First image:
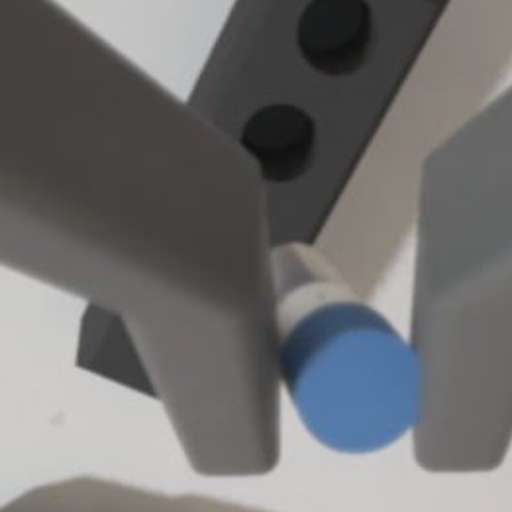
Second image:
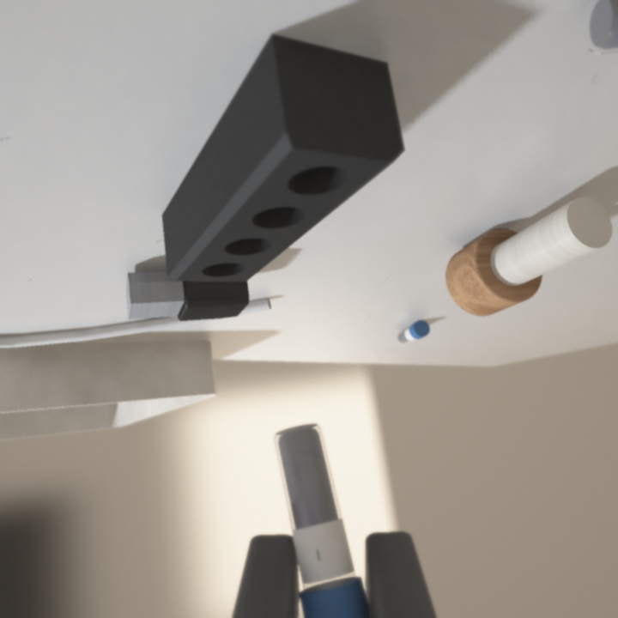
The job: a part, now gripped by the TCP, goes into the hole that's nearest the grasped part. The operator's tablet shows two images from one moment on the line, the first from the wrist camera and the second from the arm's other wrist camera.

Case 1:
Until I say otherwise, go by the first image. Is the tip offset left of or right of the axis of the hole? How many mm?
2.8 mm left

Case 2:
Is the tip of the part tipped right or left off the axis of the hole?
Left

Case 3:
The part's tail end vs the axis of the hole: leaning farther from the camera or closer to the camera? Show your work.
Tip at [290, 283]
30 mm back along its center line: [348, 372]
If it were straight, that would be at [320, 416]
The difference has a component of 33.7 px closer to the camera
At about 10.02 px/mm, that's 33.7 / 10.02 = 3.4 mm
Its tail end leans asin(3.4 / 30) = 7° that way, so its tip points farther from the camera
Answer: Closer

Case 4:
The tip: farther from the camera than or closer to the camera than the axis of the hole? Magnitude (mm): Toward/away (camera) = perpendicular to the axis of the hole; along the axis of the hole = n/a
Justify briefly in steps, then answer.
The first image: tip at [290, 283], hole at [280, 143]
The second image: tip at [296, 429], hole at [278, 218]
Let g be the gap along the axis, d the offset away from the first image's camera, and s the offset to the right in the first image
s ≈ -2.8 mm
In the first image it looks 14.4 mm out along the axis: 0.3 g + 0.95 d + 0.02 s = 14.4
In the second image it looks 39.2 mm out along the axis: 0.93 g + 0.37 d - 0.08 s = 39.2
Solving: g = 41.0 mm, d = 2.3 mm
Answer: 2.3 mm farther
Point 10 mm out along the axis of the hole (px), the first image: [286, 166]
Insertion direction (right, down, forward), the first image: [-0.13, -0.51, 0.85]
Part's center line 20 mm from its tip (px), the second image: [320, 541]
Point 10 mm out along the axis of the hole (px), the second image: [285, 265]
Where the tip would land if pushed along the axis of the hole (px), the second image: [268, 225]
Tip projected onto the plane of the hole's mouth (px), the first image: [264, 164]
